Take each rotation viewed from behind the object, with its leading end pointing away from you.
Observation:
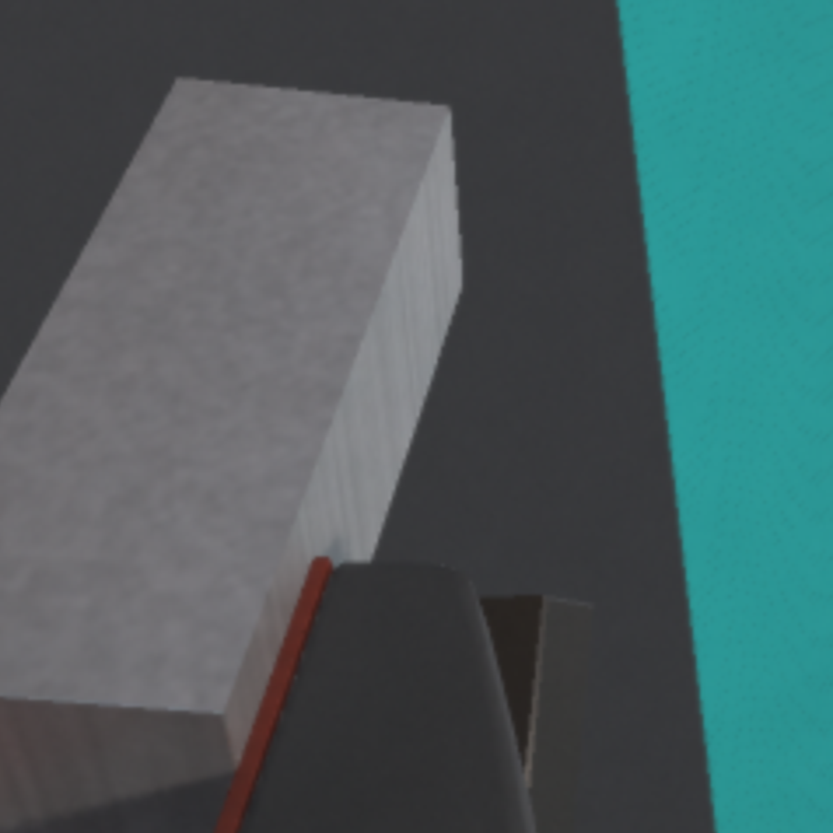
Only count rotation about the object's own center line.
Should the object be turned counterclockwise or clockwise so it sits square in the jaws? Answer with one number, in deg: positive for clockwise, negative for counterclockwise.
-9
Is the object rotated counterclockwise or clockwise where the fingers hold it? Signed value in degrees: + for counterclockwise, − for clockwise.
-9
